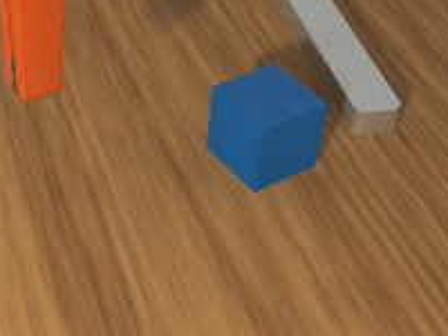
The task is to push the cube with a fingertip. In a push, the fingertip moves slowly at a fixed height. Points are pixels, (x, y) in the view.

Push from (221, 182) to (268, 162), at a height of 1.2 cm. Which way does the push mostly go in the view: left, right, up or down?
right

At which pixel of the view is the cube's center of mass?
(264, 126)

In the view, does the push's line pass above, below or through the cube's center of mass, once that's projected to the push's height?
Below it

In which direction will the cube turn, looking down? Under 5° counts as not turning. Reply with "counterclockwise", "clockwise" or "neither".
counterclockwise
